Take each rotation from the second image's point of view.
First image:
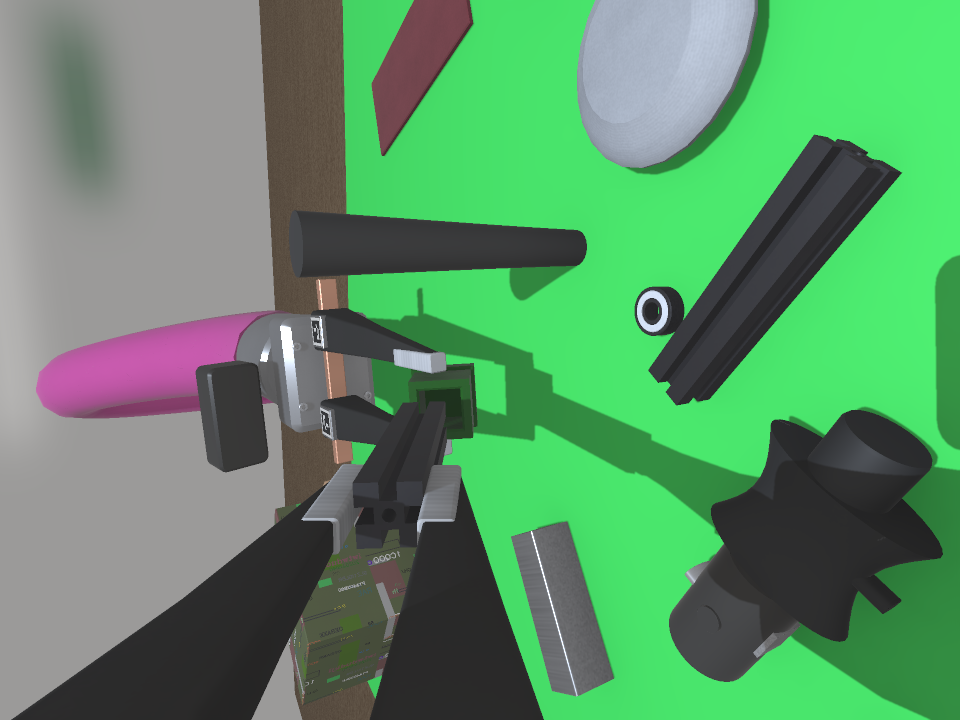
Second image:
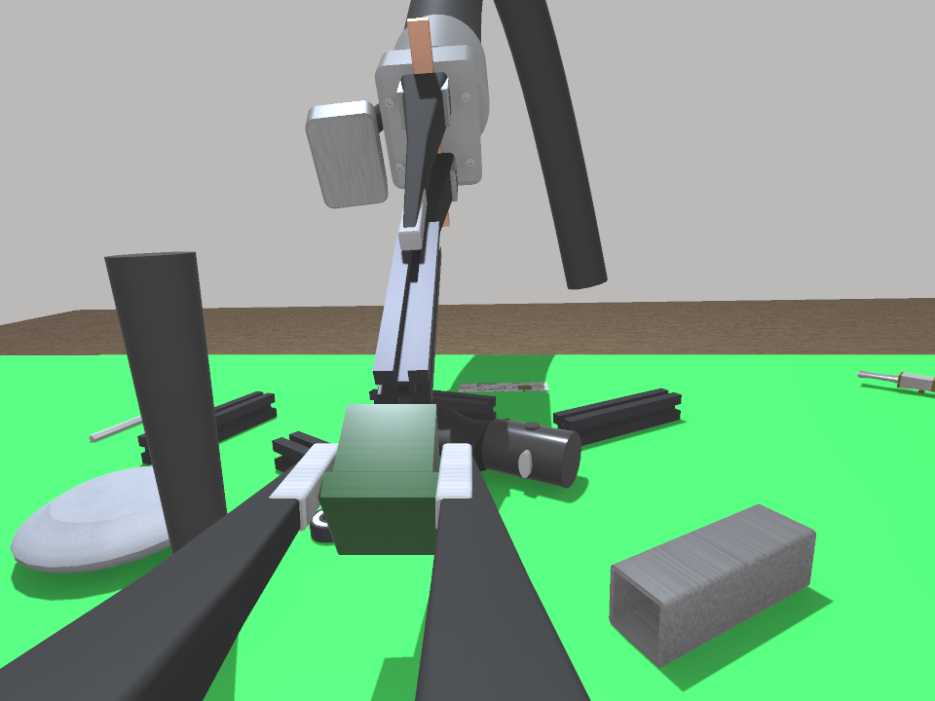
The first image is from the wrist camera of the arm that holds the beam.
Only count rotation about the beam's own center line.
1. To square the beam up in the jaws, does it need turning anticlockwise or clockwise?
anticlockwise
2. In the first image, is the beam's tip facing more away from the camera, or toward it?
away
